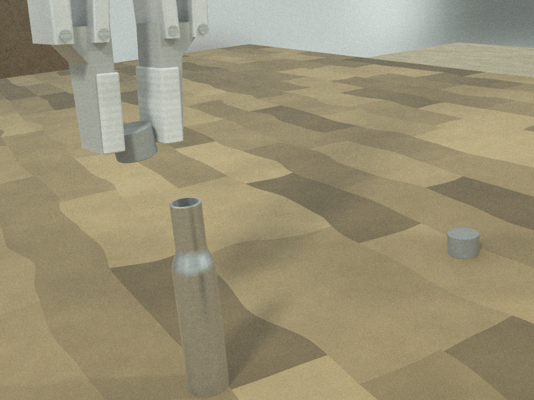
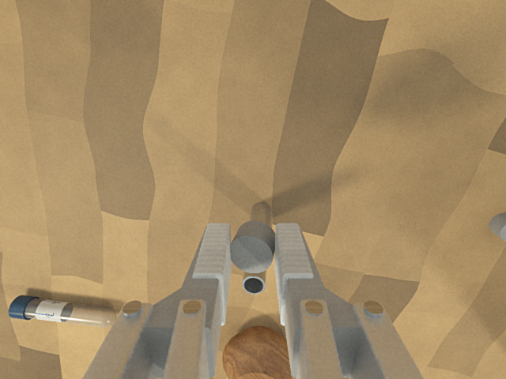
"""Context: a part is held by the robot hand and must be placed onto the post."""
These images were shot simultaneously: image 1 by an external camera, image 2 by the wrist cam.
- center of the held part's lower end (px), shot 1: (137, 155)
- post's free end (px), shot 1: (185, 202)
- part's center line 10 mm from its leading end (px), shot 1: (131, 133)
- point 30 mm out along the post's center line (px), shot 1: (175, 127)
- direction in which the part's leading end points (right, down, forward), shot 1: [0.17, 0.90, 0.41]
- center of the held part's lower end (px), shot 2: (256, 238)
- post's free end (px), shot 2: (253, 285)
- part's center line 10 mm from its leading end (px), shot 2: (251, 251)
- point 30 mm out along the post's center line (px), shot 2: (248, 334)
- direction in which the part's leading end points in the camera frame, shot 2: [0.21, -0.39, 0.90]
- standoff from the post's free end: 12.6 mm
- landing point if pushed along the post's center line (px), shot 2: (258, 223)
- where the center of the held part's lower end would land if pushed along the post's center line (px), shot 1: (141, 183)
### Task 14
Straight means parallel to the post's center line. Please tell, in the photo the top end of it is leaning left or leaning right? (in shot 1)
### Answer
left
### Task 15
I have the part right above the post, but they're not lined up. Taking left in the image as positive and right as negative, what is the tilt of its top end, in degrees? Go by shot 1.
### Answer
6°
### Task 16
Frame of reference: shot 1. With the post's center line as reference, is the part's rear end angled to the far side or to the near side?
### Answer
near side
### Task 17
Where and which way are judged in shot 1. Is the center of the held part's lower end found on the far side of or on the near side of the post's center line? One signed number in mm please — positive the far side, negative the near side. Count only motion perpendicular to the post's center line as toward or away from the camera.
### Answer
34.1
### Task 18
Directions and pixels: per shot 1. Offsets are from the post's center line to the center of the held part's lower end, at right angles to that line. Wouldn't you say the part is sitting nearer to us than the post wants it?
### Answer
No
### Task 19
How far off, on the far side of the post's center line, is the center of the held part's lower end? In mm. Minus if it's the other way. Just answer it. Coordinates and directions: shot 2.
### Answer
-37.8
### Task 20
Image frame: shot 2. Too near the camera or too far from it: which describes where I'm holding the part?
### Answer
Too near the camera.
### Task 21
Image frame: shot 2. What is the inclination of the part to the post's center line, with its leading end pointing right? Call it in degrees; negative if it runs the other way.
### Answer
8
